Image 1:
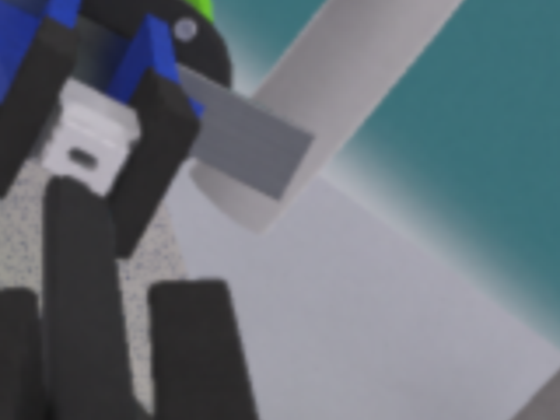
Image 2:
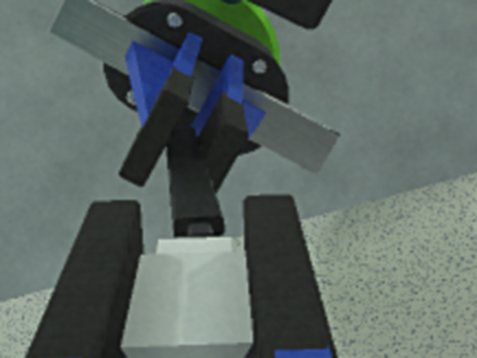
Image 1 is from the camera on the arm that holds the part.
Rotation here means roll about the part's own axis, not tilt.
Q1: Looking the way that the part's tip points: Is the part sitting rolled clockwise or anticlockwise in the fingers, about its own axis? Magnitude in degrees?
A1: clockwise, 31 deg
